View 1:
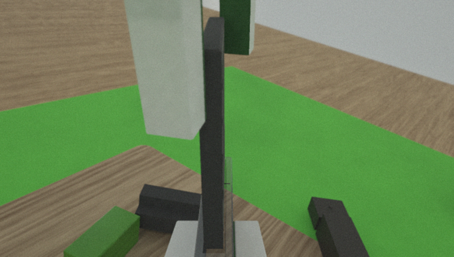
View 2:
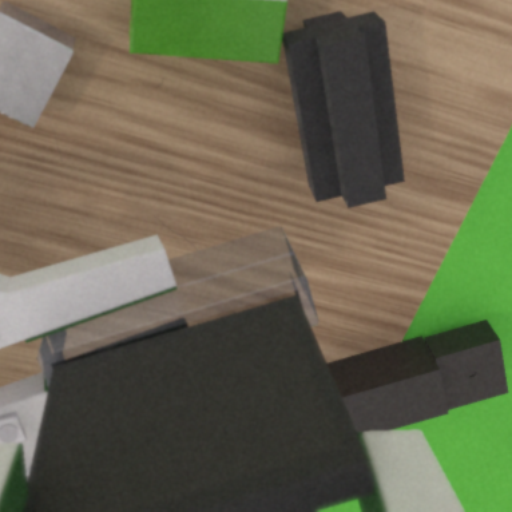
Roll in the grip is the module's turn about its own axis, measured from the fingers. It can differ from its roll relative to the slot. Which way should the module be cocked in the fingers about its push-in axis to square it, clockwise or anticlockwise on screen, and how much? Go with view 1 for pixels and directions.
clockwise, 14°
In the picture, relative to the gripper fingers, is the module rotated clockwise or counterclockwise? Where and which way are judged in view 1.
It's rotated counterclockwise.
